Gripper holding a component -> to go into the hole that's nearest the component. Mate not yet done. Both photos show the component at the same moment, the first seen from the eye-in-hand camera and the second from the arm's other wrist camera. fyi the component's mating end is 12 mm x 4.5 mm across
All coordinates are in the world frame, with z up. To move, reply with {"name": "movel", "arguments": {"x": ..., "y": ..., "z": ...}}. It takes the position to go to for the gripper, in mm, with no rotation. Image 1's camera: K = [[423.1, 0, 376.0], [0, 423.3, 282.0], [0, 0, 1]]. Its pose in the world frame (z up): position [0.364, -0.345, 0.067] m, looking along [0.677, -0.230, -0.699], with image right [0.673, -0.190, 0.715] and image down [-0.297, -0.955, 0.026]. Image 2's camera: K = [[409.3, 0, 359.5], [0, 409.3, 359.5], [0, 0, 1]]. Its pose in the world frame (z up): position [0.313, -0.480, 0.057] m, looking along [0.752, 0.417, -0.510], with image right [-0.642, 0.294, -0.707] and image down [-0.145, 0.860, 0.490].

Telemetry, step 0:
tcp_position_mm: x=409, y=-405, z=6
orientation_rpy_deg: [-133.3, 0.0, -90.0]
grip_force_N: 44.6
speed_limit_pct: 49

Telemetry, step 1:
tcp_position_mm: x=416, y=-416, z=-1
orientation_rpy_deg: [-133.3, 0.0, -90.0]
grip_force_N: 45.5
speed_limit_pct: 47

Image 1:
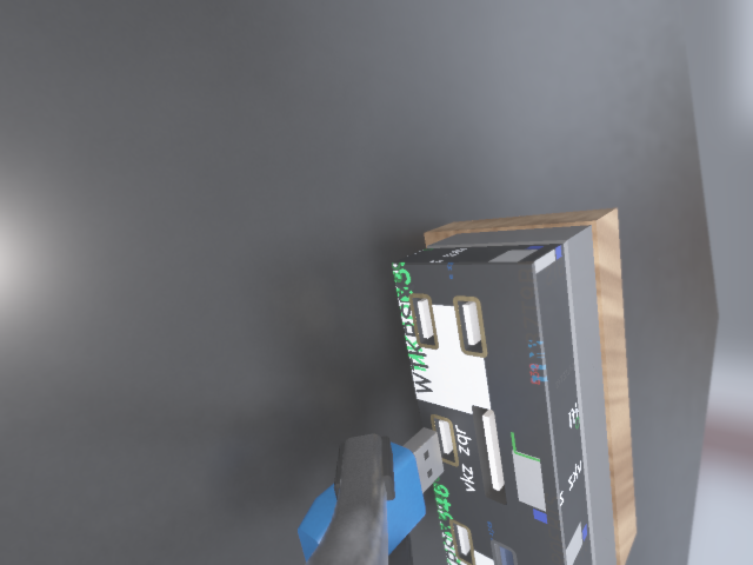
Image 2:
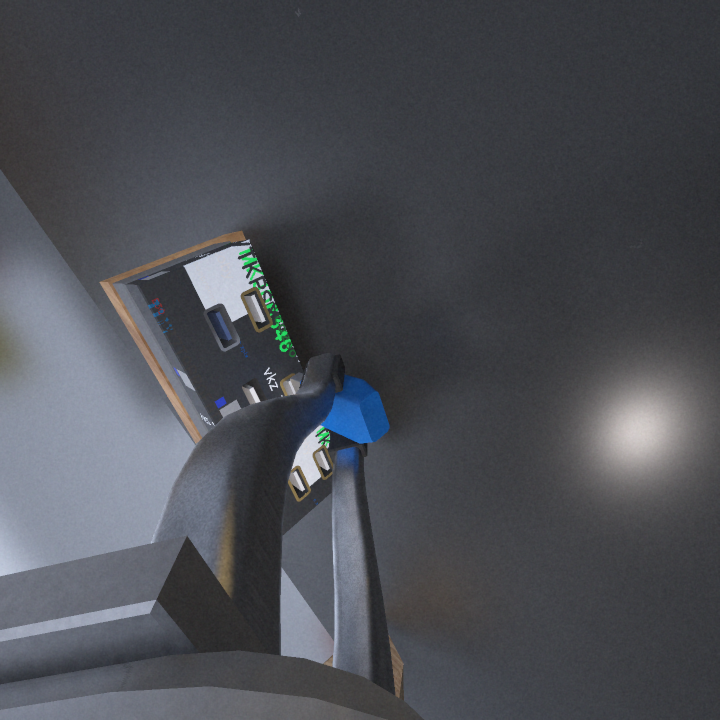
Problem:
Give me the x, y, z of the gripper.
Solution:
x=416, y=-416, z=-1

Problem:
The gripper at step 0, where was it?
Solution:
x=409, y=-405, z=6
